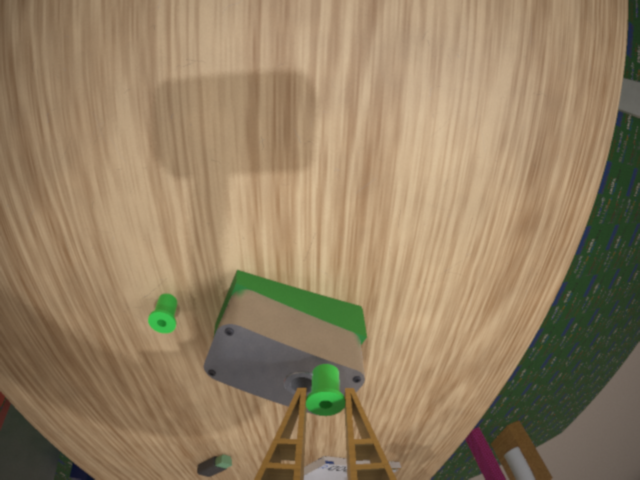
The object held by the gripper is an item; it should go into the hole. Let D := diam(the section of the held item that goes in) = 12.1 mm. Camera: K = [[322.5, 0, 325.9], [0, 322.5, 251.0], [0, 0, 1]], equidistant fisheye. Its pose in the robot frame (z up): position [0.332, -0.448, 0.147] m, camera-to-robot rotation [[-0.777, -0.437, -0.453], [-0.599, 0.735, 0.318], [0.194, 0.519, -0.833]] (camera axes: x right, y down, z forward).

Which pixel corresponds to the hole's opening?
x=302, y=385
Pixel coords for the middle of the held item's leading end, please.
x=325, y=373
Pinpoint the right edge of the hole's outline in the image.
x=315, y=385
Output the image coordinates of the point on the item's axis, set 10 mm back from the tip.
x=325, y=389
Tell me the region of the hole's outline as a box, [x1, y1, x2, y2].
[290, 377, 315, 392]
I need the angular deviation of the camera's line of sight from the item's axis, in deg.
45
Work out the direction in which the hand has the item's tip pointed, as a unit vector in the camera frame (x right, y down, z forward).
[0.00, -0.39, 0.92]
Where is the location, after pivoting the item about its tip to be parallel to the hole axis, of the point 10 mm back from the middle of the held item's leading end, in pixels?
x=325, y=390
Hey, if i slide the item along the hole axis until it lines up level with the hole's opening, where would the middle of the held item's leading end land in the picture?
x=325, y=363
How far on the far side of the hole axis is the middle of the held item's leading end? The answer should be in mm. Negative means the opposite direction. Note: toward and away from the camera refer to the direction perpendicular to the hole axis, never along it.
-16.8
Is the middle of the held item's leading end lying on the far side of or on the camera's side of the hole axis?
camera's side
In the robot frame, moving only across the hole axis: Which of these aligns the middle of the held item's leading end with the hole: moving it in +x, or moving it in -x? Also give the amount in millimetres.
0.6 mm -x
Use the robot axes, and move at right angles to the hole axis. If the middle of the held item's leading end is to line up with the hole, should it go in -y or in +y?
+y
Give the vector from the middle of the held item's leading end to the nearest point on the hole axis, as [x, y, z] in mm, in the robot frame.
[-0.6, 19.9, -0.6]
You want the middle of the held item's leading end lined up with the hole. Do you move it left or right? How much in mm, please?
10.7 mm left
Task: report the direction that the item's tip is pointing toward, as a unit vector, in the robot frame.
[-0.24, 0.01, -0.97]
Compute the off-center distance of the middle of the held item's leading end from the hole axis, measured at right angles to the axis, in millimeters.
19.9
